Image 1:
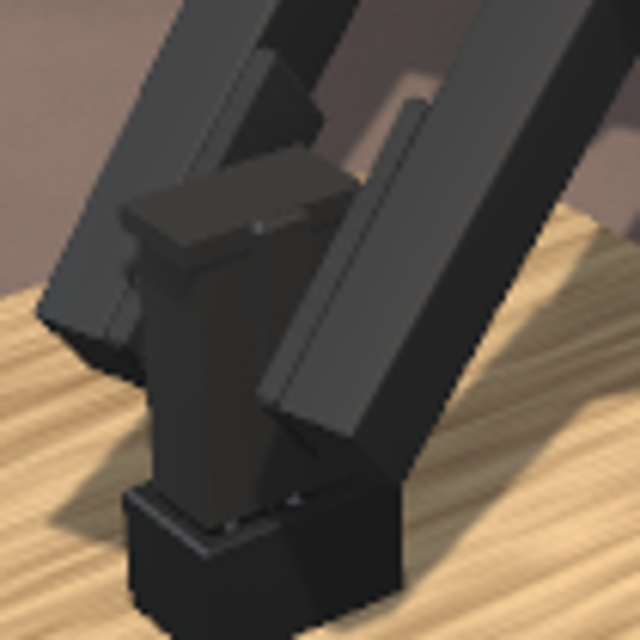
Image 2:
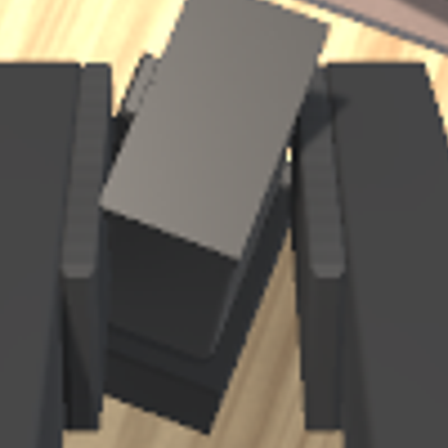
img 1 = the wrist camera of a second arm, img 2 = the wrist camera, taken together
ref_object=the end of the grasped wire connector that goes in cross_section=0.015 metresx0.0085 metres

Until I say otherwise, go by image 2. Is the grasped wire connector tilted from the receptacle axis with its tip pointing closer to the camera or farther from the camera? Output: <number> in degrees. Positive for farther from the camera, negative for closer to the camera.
0
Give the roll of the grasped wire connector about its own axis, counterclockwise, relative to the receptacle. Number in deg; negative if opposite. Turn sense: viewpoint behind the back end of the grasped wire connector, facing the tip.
0
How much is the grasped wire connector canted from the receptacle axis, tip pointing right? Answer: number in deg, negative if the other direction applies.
0
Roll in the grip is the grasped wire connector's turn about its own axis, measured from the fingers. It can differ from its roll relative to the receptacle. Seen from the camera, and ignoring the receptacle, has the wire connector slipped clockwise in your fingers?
Yes
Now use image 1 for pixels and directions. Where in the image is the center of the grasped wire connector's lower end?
(258, 479)
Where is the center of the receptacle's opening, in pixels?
(261, 480)
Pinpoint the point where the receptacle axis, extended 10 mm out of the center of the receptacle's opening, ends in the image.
(255, 370)
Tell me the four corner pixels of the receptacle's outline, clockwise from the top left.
(148, 489), (309, 426), (374, 472), (210, 538)
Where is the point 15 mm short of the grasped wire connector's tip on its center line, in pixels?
(249, 311)
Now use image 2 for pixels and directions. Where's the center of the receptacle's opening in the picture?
(187, 249)
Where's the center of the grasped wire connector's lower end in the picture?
(190, 246)
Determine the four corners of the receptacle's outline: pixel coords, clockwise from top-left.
(167, 133), (284, 177), (208, 370), (87, 323)
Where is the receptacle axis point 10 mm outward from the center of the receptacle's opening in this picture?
(196, 201)
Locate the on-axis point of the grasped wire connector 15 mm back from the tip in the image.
(205, 171)
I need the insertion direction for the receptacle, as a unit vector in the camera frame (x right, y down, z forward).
[-0.07, 0.36, 0.93]
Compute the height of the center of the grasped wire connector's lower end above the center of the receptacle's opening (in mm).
0.2
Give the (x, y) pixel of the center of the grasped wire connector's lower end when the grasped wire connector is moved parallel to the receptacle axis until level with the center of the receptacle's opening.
(190, 247)
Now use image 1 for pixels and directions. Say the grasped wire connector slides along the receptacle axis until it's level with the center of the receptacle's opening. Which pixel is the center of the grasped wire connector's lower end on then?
(258, 480)
